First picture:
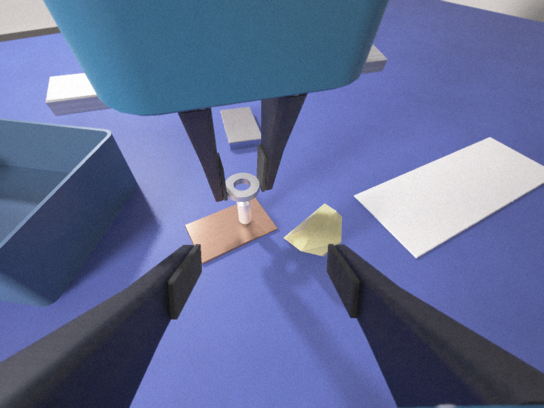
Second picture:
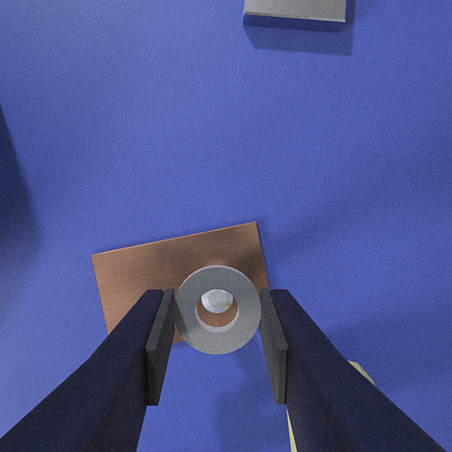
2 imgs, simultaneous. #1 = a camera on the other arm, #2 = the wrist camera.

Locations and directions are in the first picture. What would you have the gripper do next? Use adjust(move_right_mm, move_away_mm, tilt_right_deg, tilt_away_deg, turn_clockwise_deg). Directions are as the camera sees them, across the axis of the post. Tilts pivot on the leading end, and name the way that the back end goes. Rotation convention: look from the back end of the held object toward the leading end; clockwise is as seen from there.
adjust(0.0, 0.0, 0, 0, 0)
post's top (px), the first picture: (243, 199)
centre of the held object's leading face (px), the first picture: (242, 189)
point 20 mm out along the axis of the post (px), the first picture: (241, 177)
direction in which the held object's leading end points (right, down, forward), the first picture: [-0.02, 0.66, 0.75]
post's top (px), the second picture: (217, 298)
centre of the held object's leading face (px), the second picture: (217, 306)
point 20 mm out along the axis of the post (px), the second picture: (217, 317)
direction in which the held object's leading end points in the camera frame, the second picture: [-0.03, -0.04, 1.00]
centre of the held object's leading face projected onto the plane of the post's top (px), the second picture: (217, 298)
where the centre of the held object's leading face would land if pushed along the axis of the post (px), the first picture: (243, 199)
